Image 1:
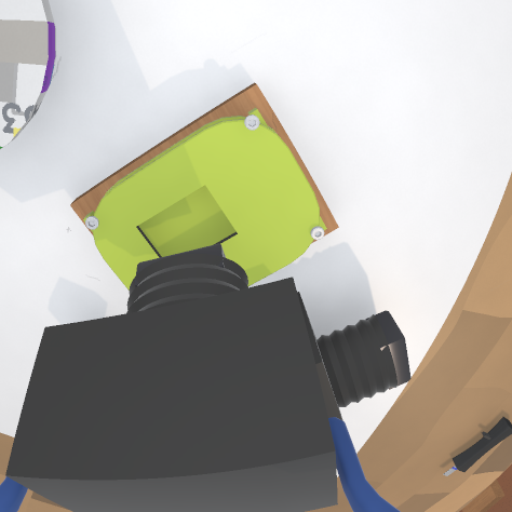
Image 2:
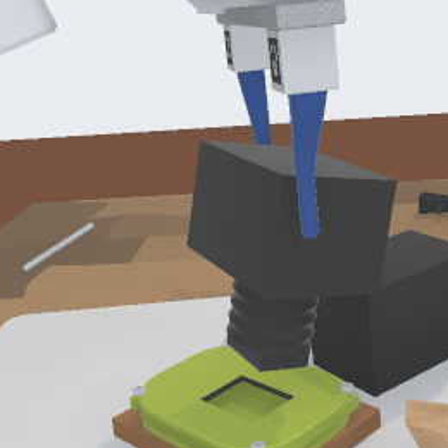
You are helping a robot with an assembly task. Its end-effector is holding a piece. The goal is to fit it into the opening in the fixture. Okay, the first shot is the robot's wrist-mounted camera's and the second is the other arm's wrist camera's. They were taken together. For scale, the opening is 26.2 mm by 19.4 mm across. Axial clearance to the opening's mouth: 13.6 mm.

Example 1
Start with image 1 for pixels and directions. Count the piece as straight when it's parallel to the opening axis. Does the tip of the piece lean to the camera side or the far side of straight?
It leans to the camera side, by 14°.
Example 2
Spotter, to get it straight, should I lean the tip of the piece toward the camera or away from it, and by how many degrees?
Away from the camera, 14°
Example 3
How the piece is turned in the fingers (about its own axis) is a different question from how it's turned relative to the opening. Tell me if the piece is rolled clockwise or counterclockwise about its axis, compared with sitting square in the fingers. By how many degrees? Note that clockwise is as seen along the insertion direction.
counterclockwise, 18°
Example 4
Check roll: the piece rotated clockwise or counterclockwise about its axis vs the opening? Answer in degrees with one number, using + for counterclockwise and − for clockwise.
-16
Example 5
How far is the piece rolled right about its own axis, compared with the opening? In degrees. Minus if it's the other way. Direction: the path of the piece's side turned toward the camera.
16
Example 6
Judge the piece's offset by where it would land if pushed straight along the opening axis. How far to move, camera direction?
7.8 mm toward the camera.
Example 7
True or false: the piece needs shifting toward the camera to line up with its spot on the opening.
True
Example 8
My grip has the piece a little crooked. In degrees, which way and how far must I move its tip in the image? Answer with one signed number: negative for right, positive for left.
-4°
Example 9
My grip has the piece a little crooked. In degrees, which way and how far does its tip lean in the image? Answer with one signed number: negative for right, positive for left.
4°
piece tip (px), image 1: [188, 273]
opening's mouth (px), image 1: [186, 230]
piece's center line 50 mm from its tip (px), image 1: [188, 430]
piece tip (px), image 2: [266, 355]
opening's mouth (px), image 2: [247, 398]
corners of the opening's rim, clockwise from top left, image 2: [200, 399], [241, 375], [295, 396], [253, 423]
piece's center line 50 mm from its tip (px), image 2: [287, 212]
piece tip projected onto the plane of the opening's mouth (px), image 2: [269, 391]
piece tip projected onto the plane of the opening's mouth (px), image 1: [190, 252]
